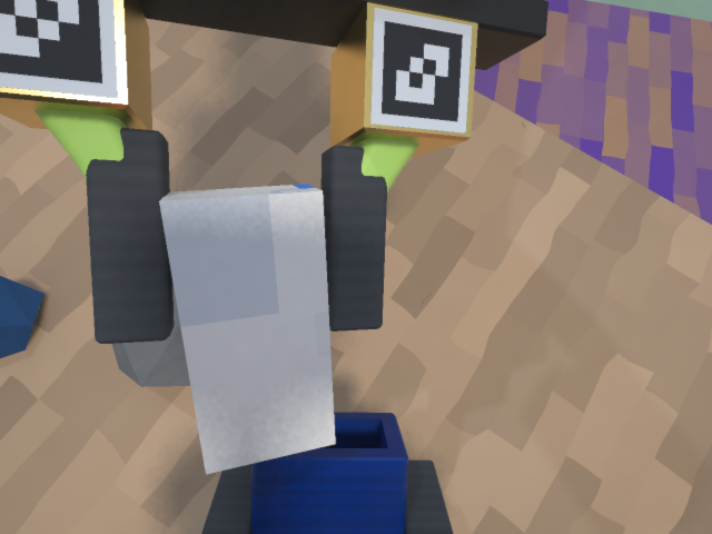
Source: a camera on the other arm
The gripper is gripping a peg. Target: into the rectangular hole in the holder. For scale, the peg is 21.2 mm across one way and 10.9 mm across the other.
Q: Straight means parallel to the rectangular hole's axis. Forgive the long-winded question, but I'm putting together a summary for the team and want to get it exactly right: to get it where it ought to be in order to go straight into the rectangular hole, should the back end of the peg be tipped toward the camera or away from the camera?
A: Away
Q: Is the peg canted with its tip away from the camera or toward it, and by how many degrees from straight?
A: Tip away from the camera, 10°
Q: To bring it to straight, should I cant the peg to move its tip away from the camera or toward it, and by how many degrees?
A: Tip toward the camera, 10°
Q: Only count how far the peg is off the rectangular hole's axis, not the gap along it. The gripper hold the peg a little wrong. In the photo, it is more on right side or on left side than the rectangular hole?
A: Left side
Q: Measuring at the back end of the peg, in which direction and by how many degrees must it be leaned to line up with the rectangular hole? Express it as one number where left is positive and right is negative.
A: -4°
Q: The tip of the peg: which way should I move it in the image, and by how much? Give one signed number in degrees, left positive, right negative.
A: 4°
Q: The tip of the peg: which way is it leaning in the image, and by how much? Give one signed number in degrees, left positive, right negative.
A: -4°
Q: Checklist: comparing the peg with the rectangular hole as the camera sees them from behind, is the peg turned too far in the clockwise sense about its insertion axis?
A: No
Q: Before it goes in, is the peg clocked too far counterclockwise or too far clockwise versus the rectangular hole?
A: counterclockwise
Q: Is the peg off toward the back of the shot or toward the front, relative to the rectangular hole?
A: Toward the front
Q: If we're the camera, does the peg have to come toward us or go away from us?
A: away from us
